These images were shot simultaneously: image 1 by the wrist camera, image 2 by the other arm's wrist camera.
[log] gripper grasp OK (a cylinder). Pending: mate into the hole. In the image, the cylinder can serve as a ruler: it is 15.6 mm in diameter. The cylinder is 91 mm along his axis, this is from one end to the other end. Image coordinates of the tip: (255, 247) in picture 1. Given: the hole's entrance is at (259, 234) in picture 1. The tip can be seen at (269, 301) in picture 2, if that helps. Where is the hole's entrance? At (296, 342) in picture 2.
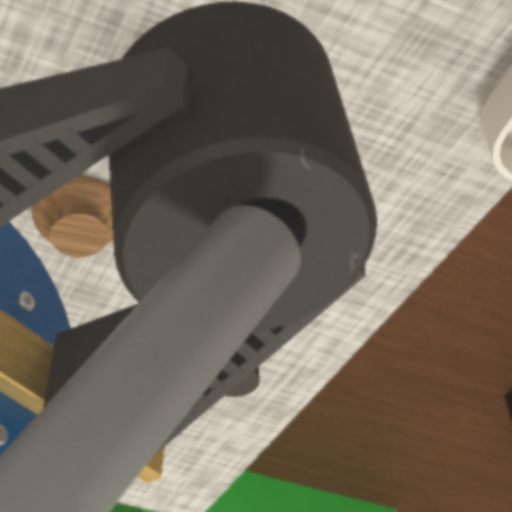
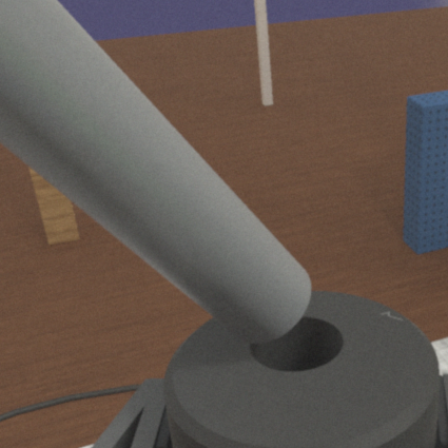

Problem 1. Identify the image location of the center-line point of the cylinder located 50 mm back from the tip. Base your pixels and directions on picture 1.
(83, 450)
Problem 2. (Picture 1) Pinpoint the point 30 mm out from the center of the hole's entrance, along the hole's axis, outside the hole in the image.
(285, 367)
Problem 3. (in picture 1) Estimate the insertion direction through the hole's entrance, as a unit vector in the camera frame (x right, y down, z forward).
[0.00, -0.74, 0.67]
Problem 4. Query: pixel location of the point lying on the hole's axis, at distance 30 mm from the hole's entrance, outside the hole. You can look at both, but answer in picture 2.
(286, 177)
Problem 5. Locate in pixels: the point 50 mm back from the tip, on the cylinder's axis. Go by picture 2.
(45, 89)
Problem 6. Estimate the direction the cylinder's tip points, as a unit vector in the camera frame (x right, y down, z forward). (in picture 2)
[0.40, 0.55, 0.73]
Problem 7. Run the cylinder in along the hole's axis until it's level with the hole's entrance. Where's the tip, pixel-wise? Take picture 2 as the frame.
(272, 338)
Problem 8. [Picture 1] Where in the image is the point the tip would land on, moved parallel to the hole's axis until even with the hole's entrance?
(249, 216)
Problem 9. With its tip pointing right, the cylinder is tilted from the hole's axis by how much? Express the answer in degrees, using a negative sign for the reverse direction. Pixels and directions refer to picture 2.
+27
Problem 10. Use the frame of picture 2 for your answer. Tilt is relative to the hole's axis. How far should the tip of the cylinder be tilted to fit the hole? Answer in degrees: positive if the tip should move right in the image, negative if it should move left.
-27°
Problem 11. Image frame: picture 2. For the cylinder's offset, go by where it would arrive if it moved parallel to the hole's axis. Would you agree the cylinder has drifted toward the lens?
No
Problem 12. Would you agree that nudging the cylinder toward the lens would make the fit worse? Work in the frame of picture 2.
No
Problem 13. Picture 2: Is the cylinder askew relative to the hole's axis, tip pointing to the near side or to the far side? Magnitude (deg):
far side, 23°
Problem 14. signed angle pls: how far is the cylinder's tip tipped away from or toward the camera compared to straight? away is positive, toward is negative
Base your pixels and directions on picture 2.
+23°
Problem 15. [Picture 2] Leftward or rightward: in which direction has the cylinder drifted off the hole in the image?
Leftward
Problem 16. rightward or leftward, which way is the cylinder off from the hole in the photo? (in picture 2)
leftward
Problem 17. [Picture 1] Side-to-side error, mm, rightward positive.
-0.9 mm
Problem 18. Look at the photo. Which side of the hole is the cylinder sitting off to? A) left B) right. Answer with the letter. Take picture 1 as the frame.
A
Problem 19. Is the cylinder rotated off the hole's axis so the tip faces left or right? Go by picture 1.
right
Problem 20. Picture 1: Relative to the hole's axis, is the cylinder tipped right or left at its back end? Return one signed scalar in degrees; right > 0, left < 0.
-33
